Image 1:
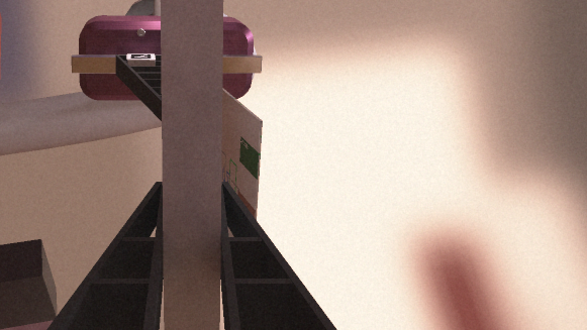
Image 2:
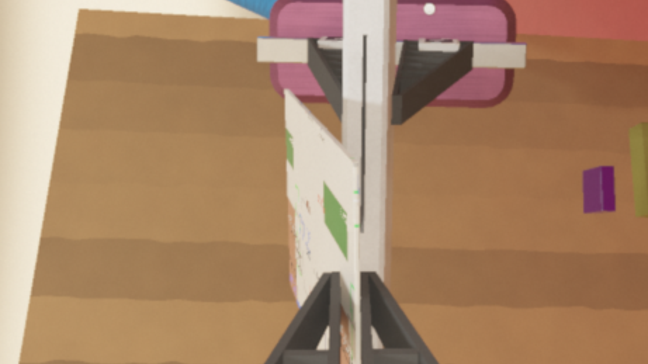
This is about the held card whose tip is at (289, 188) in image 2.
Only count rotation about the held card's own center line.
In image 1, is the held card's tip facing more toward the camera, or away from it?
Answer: toward
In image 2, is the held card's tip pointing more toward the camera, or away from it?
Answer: away
